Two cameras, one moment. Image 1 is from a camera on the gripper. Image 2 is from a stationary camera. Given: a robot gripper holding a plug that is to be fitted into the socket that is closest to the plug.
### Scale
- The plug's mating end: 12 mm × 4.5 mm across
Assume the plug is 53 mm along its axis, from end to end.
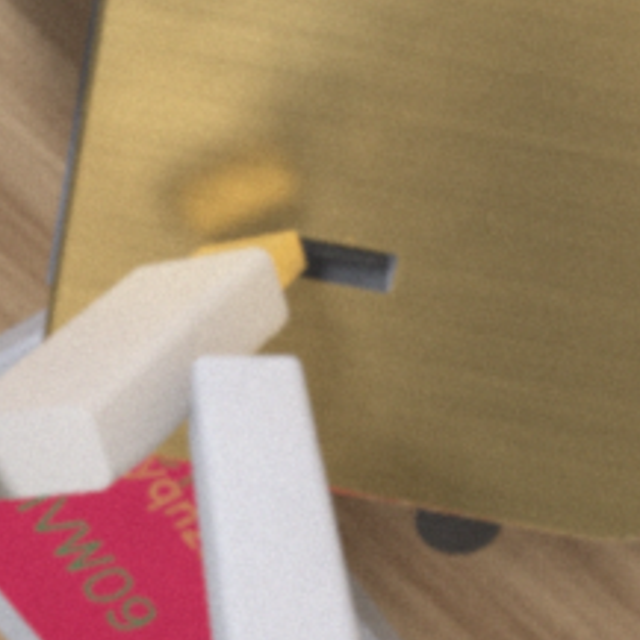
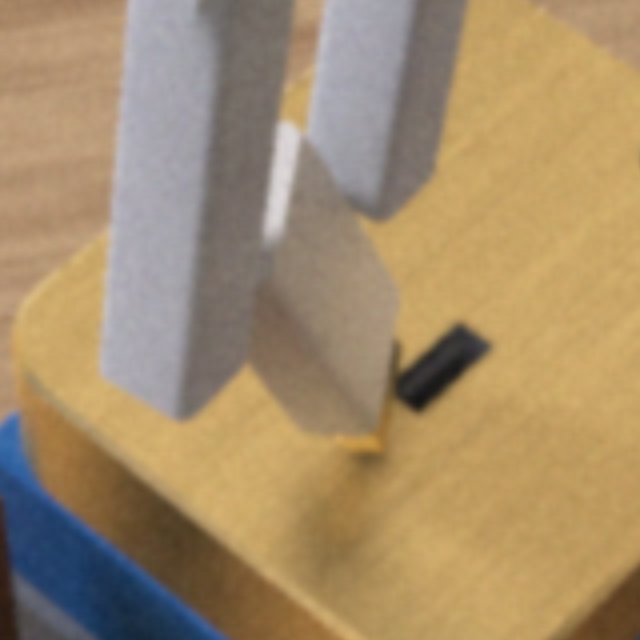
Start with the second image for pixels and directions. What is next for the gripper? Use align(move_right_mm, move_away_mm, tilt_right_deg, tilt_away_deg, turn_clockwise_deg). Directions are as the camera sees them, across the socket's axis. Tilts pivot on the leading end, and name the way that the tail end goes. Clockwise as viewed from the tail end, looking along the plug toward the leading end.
align(6.7, 7.3, 14, 17, 30)
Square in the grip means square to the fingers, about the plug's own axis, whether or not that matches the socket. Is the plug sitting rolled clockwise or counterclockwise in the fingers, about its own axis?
Counterclockwise
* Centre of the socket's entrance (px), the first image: (339, 264)
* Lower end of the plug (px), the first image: (254, 256)
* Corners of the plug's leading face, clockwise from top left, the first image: (201, 246), (296, 229), (307, 267), (213, 283)
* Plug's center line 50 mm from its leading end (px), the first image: (41, 442)
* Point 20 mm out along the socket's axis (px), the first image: (340, 351)
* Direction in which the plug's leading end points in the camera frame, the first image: [0.48, -0.40, 0.78]
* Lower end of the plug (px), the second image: (374, 397)
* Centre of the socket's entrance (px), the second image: (439, 367)
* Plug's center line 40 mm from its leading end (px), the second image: (278, 253)
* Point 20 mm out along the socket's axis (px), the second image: (449, 251)
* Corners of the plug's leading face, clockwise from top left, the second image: (363, 343), (404, 346), (385, 452), (344, 448)
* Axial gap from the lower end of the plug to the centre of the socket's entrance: 3.7 mm
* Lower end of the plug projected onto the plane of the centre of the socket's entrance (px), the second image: (373, 417)
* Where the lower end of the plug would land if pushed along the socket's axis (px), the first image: (255, 242)
